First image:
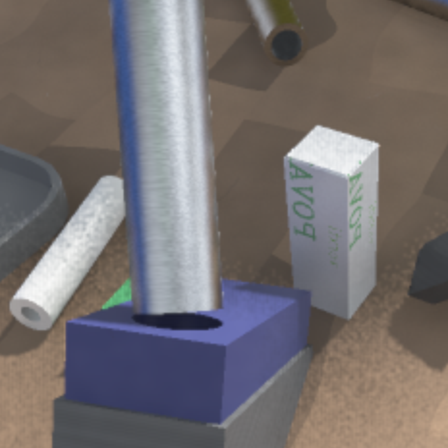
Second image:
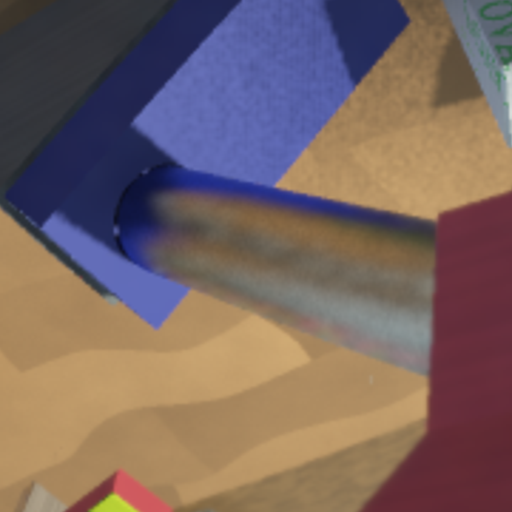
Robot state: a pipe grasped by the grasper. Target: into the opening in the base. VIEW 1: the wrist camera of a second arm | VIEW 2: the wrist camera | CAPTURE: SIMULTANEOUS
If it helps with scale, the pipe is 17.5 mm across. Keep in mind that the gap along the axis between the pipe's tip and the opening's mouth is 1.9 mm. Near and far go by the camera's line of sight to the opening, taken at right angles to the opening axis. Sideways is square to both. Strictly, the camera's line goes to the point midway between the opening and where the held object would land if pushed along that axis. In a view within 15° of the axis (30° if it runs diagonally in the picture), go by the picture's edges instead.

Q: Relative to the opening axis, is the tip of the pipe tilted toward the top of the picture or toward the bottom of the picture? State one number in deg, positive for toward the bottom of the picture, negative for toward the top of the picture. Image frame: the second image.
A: 8
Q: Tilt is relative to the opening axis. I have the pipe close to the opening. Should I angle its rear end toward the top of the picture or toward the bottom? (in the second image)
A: Bottom
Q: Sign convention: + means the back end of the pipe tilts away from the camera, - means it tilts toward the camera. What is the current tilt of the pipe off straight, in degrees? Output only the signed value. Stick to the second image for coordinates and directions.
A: -9
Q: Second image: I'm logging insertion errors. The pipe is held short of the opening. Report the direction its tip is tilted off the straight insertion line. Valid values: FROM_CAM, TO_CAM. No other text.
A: FROM_CAM
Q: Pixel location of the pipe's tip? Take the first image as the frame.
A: x=178, y=310
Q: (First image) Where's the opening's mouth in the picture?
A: x=177, y=320
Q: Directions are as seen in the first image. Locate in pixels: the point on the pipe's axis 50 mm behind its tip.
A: x=159, y=45
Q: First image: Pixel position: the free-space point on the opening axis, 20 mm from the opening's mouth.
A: x=183, y=217
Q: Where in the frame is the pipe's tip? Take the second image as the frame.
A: x=167, y=220
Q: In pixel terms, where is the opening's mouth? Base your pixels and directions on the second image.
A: x=161, y=216
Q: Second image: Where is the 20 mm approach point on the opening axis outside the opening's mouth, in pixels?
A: x=232, y=261
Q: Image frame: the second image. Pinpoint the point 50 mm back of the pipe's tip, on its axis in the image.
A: x=367, y=279
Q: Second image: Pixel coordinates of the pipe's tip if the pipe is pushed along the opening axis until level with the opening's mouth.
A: x=161, y=216
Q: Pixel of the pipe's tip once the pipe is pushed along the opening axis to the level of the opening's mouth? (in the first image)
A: x=178, y=320
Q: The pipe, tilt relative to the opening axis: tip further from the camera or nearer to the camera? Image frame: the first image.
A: Nearer
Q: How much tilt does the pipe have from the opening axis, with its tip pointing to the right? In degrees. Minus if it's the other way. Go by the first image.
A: 7
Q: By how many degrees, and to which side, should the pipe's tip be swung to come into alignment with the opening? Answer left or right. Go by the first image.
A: 7 degrees, left
